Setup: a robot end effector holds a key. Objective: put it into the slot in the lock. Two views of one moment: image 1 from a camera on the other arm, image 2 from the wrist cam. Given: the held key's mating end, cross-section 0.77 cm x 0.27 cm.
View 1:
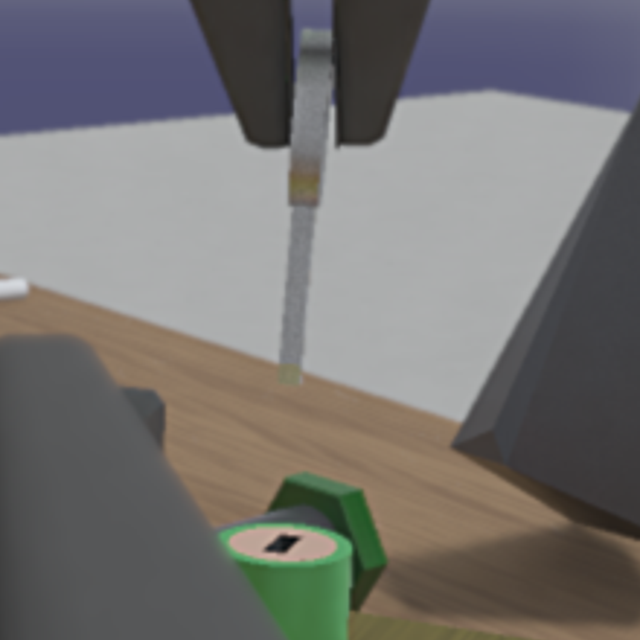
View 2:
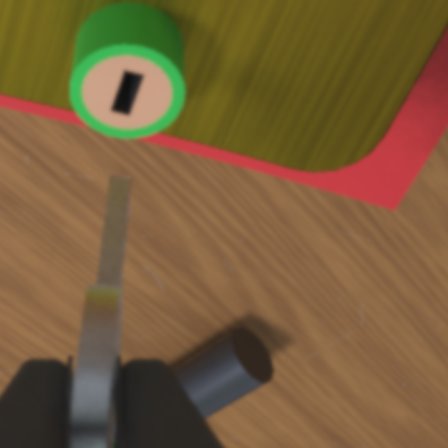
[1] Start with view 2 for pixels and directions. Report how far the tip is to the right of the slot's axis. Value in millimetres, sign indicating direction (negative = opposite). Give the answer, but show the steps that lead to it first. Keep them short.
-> Tip at (121, 181), slot at (127, 93)
Gap along the axis ≈ 21.2 mm
Pushed straight in, it lands at (126, 93)
Its miss has a component of 0.2 px to the left
Scale that way ≈ 6.61 px/mm
Offset = 0.2 / 6.61 = 0.0 mm
Final answer: 0.0
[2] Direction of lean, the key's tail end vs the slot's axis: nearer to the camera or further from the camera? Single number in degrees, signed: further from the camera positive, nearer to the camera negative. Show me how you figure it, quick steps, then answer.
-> If it were straight, the key would be seen about 40° from end-on
It's seen about 47° from end-on
Its tail end leans 47 - 40 = 7° further from the camera, so its tip points nearer to the camera
Final answer: 7
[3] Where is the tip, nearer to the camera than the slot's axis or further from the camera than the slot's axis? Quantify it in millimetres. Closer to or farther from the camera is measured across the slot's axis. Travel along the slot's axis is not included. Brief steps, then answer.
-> View 2: tip at (121, 181), slot at (127, 93)
View 1: tip at (289, 383), slot at (282, 544)
Let g be the gap along the axis, d the offset away from view 2's camera, and s the offset to the right in view 2
s ≈ 0.0 mm
In view 2 it looks 12.0 mm out along the axis: 0.56 g + 0.83 d = 12.0
In view 1 it looks 20.2 mm out along the axis: 0.95 g + 0.31 d + 0.02 s = 20.2
Solving: g = 21.2 mm, d = 0.1 mm
Final answer: further, 0.1 mm
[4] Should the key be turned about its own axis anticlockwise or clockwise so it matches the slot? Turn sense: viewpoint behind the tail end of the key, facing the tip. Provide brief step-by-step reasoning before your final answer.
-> Across its tip, its midline runs from (111, 180) to (131, 181)
Matched to the slot, that would run from (111, 178) to (131, 183)
So it's rolled about 15° anticlockwise
Final answer: clockwise
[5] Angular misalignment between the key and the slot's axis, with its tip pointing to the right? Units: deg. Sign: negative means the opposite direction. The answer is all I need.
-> 2
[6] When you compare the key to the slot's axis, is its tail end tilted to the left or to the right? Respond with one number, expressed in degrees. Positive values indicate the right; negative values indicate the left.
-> -2
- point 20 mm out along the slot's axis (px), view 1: (288, 393)
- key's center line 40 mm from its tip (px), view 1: (316, 65)
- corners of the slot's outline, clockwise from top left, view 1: (260, 551), (280, 533), (304, 537), (284, 555)
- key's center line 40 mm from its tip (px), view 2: (92, 442)
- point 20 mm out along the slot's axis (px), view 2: (122, 175)
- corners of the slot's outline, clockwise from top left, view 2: (124, 69), (144, 74), (129, 115), (109, 110)
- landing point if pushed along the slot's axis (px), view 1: (282, 544)
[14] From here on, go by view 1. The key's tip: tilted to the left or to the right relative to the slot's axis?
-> left
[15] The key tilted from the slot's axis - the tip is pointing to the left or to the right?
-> left
